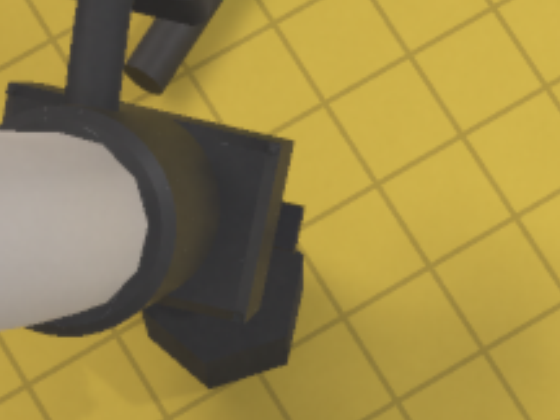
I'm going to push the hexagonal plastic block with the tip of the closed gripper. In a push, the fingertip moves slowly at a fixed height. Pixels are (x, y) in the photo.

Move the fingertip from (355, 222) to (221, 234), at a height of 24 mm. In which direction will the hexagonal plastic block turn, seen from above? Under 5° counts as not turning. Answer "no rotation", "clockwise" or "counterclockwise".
counterclockwise
